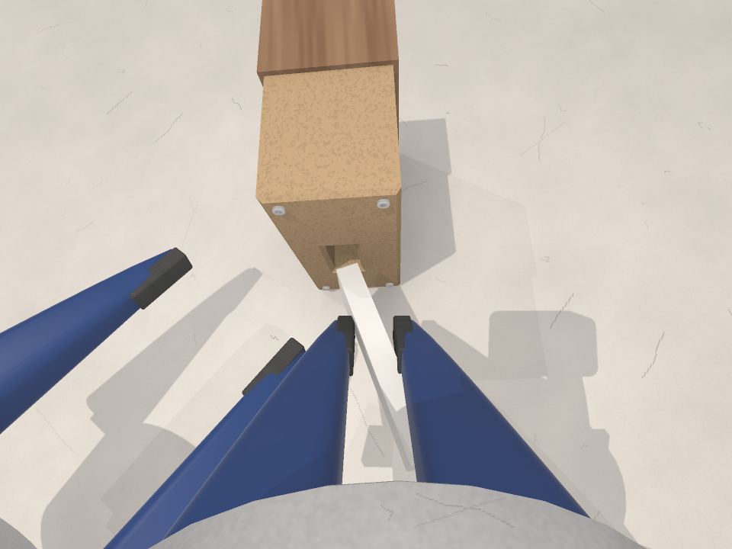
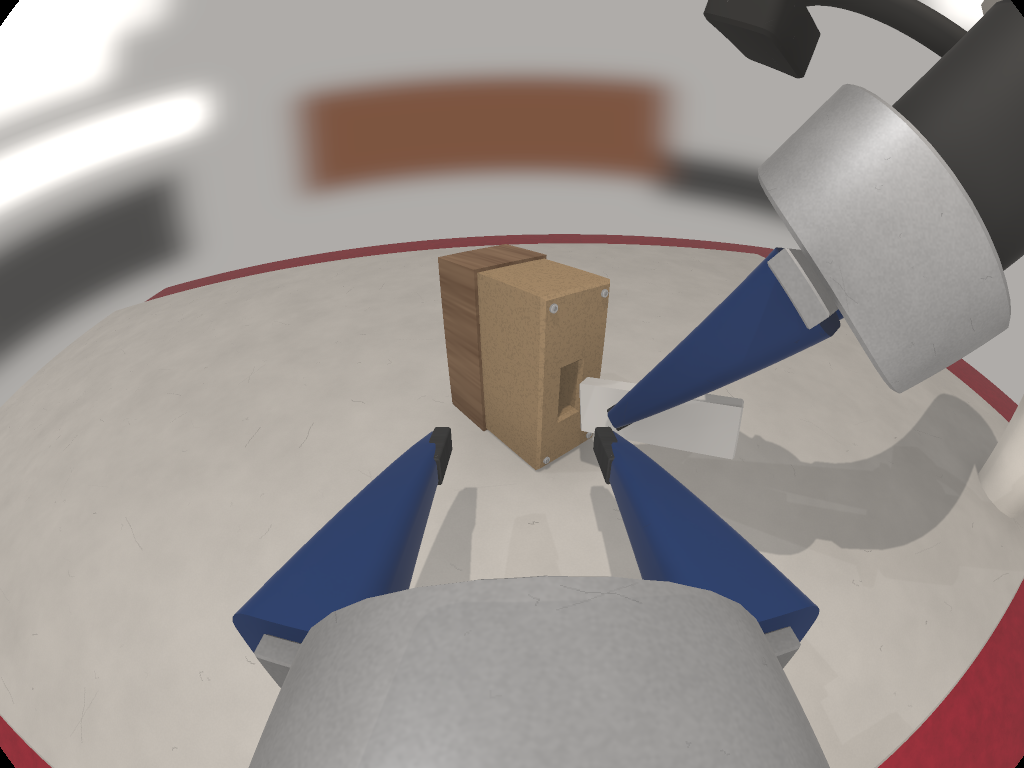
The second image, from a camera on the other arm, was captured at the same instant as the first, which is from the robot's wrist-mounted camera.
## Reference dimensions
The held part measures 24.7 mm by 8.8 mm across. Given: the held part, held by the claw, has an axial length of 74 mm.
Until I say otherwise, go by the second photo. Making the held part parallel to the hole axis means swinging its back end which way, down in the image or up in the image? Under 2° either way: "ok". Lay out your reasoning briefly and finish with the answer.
Tip at [583, 403]
50 mm back along its center line: [685, 420]
If it were straight, that would be at [667, 457]
The difference has a component of 40.9 px up in the image
At about 2.34 px/mm, that's 40.9 / 2.34 = 17.5 mm
Its back end leans asin(17.5 / 50) = 20° that way, so its tip points down in the image
Answer: down

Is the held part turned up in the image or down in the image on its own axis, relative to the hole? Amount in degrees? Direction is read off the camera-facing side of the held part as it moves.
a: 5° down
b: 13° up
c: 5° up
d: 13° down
c

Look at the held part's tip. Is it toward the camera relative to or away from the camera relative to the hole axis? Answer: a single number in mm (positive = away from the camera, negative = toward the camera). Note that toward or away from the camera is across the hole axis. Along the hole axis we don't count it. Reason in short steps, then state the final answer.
The second photo: tip at [583, 403], hole at [570, 391]
The first photo: tip at [348, 280], hole at [344, 259]
Let g be the gap along the axis, d the offset away from the second photo's camera, and s the offset downward in the second photo
s ≈ 2.0 mm
In the second photo it looks 8.4 mm out along the axis: 0.83 g + 0.56 d = 8.4
In the first photo it looks 1.7 mm across the axis (right is positive): 0.82 d - 0.57 s = 1.7
Solving: g = 7.8 mm, d = 3.5 mm
Answer: 3.5

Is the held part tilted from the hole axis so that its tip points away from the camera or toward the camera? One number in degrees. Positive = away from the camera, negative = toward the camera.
-8

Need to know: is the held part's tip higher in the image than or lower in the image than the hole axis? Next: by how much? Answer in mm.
lower, 2.0 mm

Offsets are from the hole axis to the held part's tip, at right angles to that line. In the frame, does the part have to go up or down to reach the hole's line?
It has to go up in the frame.
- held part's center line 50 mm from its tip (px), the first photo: [393, 393]
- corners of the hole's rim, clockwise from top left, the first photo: [323, 247], [355, 245], [361, 270], [334, 271]
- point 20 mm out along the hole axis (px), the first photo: [344, 306]
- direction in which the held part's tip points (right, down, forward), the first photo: [-0.34, -0.81, 0.48]
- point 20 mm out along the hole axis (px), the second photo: [601, 409]
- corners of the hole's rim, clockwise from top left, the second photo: [563, 370], [581, 362], [576, 409], [559, 418]
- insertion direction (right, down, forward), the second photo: [-0.62, -0.42, 0.66]
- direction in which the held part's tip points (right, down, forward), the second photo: [-0.83, -0.13, 0.54]
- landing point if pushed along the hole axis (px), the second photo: [571, 396]
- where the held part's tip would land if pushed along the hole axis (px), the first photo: [348, 262]

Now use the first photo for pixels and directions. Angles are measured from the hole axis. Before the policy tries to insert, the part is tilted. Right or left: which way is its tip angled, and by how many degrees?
Left, 18 degrees

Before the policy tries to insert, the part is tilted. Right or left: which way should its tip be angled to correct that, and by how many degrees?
Right, 18 degrees
